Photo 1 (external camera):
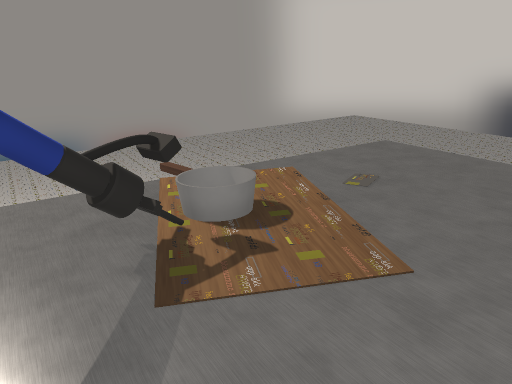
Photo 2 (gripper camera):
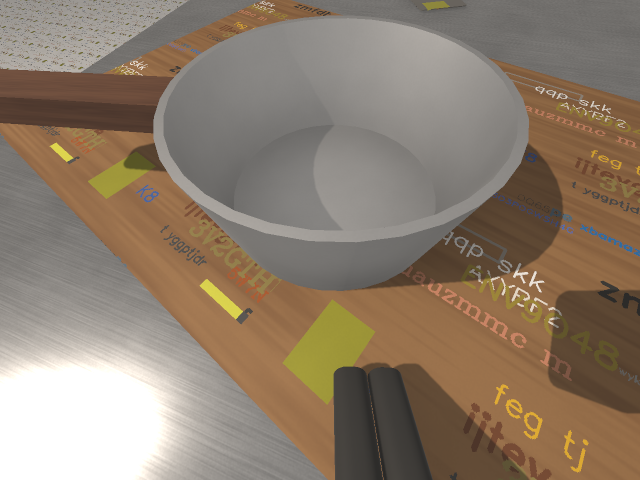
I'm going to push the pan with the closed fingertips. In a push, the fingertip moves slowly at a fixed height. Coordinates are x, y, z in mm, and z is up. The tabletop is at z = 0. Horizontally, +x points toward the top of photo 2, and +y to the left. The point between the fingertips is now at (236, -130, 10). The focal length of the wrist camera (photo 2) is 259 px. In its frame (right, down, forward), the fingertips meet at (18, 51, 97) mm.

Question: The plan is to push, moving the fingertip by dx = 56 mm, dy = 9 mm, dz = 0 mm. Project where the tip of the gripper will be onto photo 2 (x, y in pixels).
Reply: (338, 245)

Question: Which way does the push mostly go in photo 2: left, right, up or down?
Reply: up

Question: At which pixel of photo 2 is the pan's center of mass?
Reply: (321, 162)

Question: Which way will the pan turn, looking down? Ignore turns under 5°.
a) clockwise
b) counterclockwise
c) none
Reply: c

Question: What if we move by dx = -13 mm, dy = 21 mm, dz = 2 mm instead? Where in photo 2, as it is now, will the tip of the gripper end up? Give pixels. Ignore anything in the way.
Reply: (310, 417)
